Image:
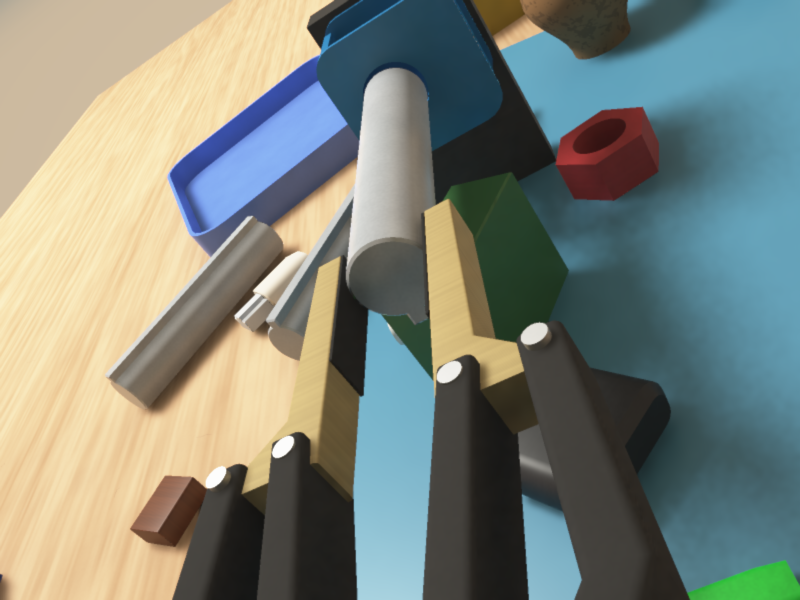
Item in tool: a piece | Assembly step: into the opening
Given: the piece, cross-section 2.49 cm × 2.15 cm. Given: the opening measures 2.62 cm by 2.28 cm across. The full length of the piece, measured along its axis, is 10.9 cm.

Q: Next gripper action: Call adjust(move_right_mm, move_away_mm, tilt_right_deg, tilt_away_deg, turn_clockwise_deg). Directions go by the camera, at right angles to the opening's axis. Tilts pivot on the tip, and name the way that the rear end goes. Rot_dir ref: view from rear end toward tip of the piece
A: adjust(0.0, 0.0, 0, 0, 0)
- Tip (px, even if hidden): (395, 98)
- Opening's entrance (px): (395, 94)
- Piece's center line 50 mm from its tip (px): (395, 163)
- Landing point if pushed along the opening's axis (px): (395, 94)
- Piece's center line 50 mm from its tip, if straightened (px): (395, 163)
